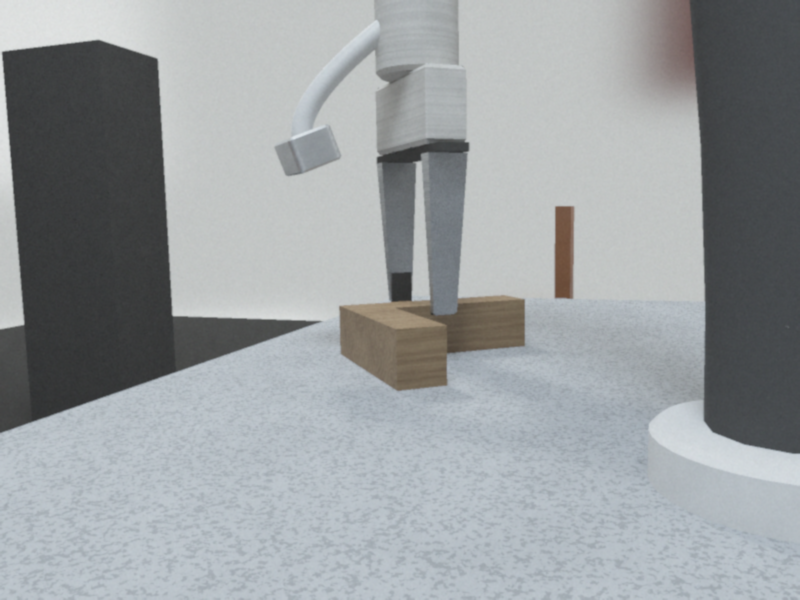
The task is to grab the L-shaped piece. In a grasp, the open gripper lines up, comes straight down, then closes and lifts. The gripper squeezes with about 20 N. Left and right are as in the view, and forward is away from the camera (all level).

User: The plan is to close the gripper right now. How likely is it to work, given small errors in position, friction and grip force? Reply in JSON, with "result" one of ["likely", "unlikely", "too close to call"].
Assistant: {"result": "likely"}
